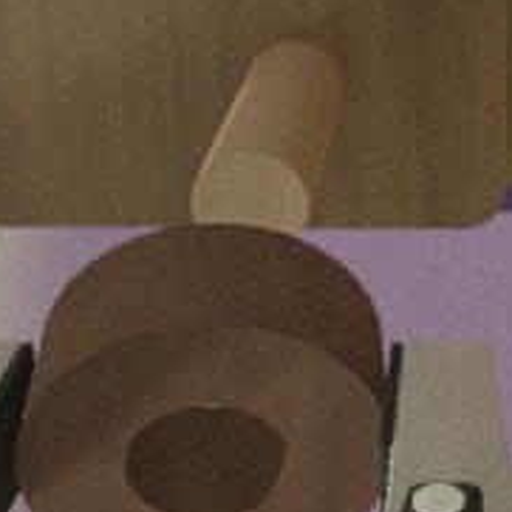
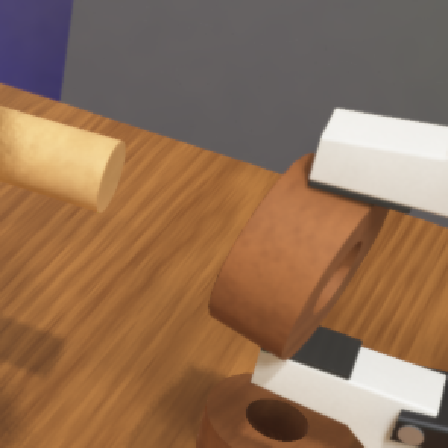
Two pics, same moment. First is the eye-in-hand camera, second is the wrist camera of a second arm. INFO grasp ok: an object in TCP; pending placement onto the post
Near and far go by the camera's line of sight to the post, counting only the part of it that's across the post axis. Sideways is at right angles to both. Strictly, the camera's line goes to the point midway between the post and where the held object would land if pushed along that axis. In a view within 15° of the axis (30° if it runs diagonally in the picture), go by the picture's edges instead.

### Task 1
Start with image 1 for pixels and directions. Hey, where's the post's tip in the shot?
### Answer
(249, 205)
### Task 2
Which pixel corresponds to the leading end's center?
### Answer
(215, 353)
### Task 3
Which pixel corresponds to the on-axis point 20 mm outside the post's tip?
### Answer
(222, 277)
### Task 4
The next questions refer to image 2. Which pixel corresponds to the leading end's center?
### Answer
(262, 236)
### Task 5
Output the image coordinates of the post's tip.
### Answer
(111, 177)
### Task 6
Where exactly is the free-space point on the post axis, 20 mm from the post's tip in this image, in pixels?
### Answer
(202, 204)
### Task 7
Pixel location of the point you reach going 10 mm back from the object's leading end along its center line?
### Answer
(307, 261)
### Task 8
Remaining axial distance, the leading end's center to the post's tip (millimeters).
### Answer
33 mm
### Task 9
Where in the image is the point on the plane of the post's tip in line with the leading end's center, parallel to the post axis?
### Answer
(106, 188)
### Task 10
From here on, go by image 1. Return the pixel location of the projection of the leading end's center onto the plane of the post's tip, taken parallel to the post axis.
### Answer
(262, 221)
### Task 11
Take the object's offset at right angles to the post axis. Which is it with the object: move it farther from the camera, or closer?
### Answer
Move it closer to the camera, 2 mm.
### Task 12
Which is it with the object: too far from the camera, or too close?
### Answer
Too far from the camera, 2 mm.
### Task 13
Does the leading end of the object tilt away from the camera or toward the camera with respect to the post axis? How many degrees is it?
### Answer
toward, 9 degrees
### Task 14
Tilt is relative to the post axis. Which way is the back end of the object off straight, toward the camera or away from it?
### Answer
Away from the camera, by 9°.
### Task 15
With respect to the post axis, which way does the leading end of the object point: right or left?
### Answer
left
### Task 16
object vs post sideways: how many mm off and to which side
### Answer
2 mm, right
